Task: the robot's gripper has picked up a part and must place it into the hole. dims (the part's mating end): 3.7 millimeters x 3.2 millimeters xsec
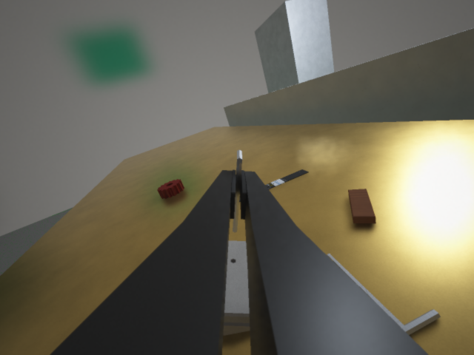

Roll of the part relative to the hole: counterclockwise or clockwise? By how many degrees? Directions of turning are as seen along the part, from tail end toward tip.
Hard to tell from this view: somewhere between 15° clockwise and 46° counterclockwise. A closer look or another angle would help.
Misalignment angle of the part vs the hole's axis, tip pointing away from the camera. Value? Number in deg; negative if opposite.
0
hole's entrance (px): (233, 260)
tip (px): (234, 231)
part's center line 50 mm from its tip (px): (239, 164)
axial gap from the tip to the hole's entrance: 27.7 mm
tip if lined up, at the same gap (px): (234, 231)
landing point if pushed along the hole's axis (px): (233, 260)
